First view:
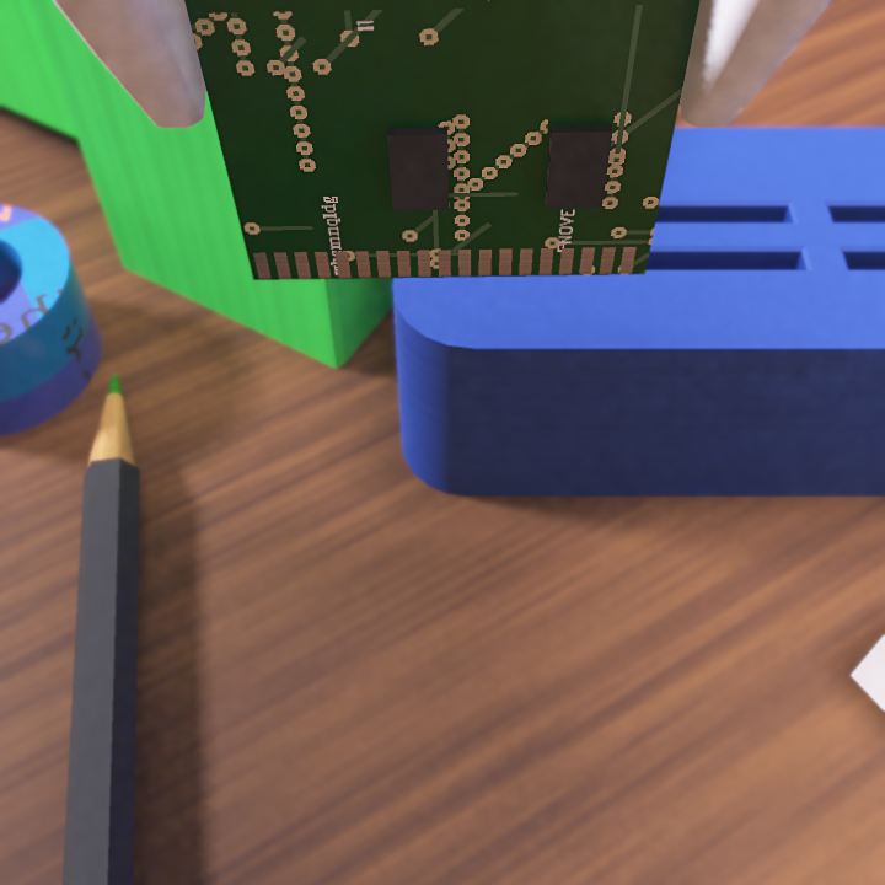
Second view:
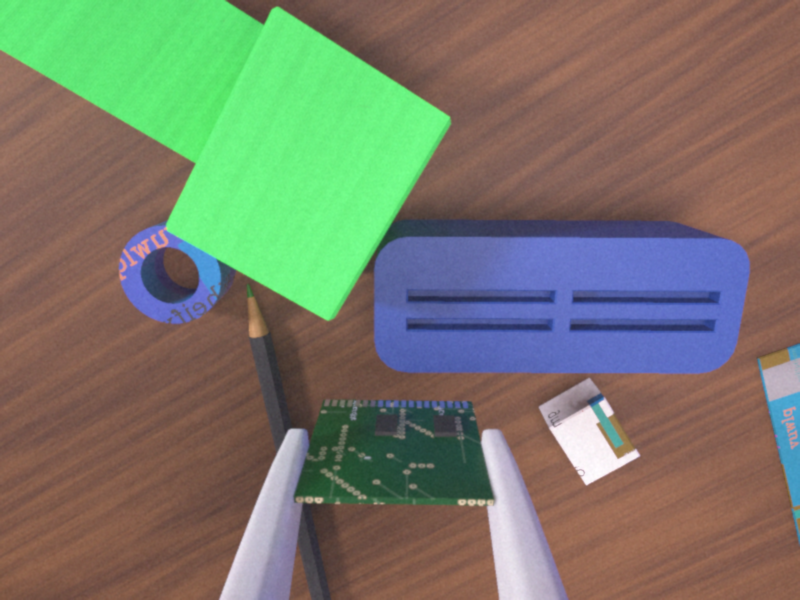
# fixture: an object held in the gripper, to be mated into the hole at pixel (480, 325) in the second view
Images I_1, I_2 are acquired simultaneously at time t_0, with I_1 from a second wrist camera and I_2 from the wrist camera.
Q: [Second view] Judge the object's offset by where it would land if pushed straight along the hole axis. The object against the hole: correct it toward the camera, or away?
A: toward the camera
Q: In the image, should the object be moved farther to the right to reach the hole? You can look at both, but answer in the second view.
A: Yes
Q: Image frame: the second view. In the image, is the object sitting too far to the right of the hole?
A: No
